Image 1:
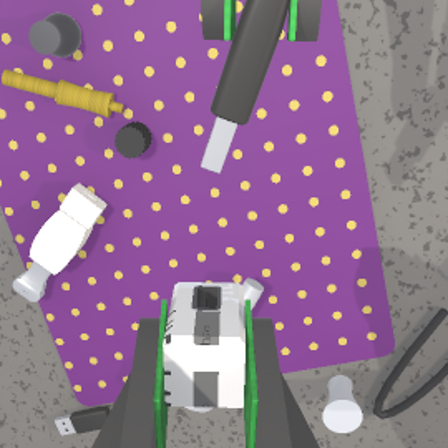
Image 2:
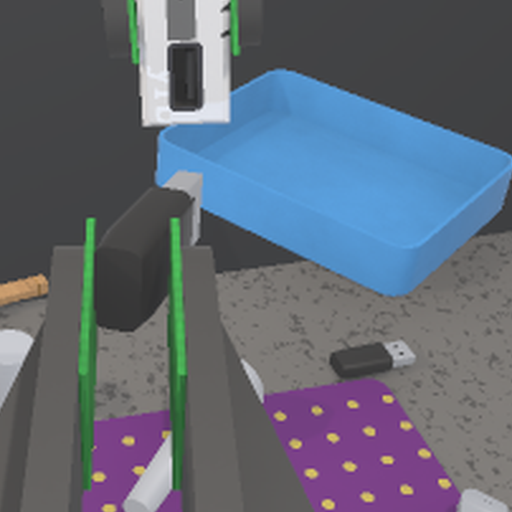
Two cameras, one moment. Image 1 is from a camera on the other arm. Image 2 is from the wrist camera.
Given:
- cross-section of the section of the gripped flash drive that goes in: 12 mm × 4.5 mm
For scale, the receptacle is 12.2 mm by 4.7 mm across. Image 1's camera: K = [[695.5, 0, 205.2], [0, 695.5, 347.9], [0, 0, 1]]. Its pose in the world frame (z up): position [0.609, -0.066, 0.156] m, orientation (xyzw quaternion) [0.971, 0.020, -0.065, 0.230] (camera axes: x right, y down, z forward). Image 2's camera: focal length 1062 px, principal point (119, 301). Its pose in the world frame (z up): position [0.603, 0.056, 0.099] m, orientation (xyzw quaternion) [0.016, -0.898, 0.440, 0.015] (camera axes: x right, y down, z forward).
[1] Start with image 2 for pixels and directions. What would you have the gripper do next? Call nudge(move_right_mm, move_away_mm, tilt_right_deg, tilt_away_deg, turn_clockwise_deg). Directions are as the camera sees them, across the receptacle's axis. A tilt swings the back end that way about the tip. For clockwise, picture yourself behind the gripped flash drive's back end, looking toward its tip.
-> nudge(1.2, -9.8, 17, 14, -3)
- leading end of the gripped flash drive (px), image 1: (213, 159)
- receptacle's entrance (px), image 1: (207, 297)
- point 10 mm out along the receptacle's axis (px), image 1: (207, 256)
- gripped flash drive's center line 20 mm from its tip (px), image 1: (243, 72)
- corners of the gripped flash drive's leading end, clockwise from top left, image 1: (206, 145), (225, 152), (219, 174), (200, 167)
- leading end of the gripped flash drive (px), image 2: (188, 204)
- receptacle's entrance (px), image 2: (185, 77)
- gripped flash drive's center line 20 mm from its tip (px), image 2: (153, 246)
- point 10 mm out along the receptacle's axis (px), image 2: (187, 101)
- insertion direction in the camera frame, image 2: [0.01, -0.61, 0.79]
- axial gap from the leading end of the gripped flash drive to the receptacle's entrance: 29 mm
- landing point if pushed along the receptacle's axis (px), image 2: (182, 124)
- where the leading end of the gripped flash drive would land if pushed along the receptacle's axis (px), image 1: (211, 281)
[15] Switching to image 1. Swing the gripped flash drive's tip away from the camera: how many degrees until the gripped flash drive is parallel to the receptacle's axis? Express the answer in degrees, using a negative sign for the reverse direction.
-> -14
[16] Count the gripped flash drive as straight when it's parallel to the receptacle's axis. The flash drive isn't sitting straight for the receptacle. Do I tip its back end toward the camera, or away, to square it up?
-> Away
